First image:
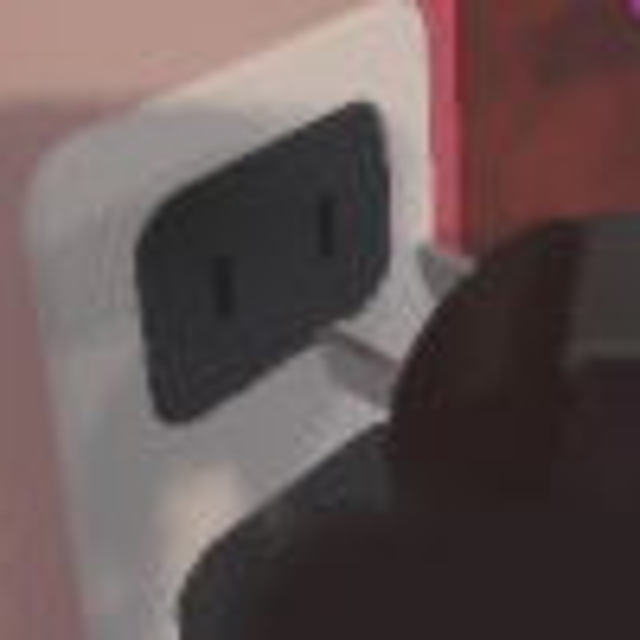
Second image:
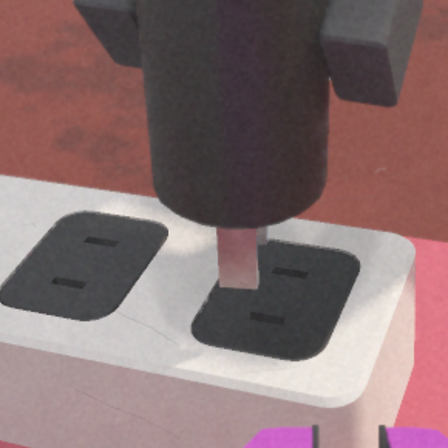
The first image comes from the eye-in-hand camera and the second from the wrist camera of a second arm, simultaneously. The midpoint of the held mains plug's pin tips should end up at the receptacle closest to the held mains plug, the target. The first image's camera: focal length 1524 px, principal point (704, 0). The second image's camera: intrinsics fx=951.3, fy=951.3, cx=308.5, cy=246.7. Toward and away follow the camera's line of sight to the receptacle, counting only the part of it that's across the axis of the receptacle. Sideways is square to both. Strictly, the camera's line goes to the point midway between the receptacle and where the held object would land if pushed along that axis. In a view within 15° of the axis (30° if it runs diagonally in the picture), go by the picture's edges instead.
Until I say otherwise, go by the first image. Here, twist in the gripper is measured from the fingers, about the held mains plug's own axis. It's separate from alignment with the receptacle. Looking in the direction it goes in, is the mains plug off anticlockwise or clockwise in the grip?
anticlockwise
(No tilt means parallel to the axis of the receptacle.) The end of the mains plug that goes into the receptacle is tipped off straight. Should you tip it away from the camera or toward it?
toward
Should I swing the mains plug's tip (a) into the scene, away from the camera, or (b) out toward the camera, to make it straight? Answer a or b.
b
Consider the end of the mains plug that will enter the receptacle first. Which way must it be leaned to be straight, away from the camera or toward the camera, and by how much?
Toward the camera, 5°
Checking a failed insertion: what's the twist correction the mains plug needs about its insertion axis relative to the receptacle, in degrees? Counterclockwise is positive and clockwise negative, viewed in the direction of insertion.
-13°
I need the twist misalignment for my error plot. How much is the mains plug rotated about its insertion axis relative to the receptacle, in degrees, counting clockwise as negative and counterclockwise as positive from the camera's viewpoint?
13°
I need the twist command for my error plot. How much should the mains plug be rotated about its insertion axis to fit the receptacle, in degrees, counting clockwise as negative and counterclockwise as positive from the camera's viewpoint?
-13°
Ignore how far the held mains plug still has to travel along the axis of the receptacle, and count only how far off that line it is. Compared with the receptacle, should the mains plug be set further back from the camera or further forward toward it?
Further forward
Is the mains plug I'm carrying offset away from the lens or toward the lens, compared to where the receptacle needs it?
It's offset away from the lens.
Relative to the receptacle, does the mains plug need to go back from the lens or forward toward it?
Forward toward the lens, 5.5 mm.
